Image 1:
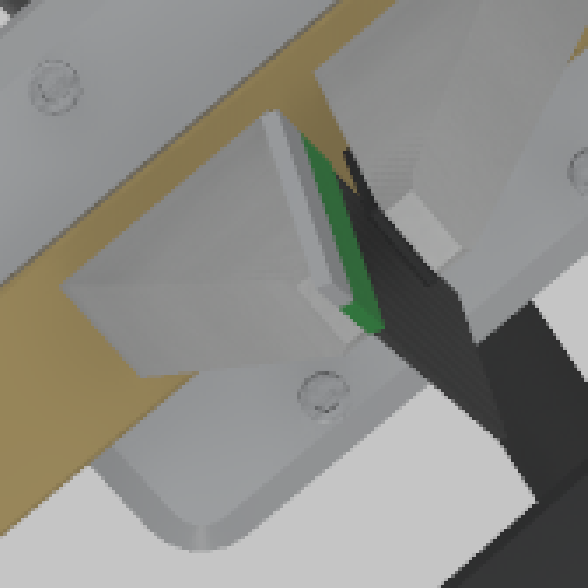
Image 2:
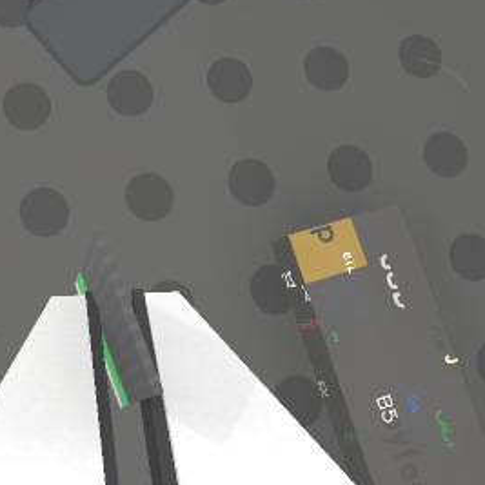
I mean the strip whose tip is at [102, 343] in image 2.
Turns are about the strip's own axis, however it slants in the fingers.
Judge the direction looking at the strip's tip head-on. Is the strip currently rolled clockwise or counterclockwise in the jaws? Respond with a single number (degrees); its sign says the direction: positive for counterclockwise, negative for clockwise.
-18
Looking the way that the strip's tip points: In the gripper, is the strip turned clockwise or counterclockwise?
Counterclockwise
